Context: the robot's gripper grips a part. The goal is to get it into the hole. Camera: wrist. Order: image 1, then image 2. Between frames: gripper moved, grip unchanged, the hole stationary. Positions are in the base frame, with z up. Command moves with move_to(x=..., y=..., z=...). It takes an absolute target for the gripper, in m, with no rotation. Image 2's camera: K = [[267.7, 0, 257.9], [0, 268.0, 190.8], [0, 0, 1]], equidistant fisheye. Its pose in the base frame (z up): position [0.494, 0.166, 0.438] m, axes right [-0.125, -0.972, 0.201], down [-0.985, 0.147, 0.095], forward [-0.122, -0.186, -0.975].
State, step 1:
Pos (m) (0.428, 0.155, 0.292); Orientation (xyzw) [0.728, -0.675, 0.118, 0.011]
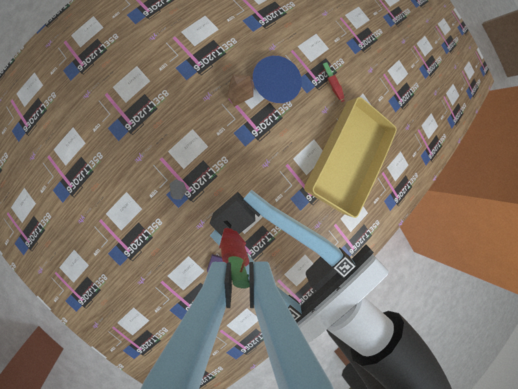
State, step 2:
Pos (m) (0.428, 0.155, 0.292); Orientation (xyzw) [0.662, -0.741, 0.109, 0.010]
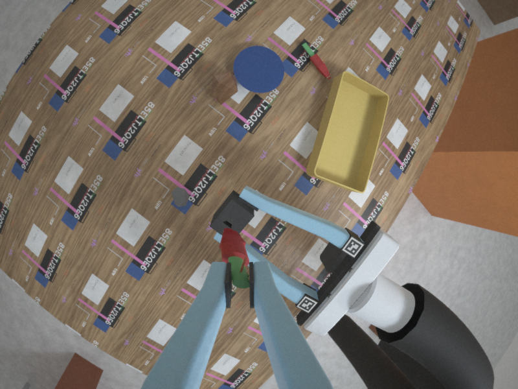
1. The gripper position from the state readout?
(0.428, 0.155, 0.292)
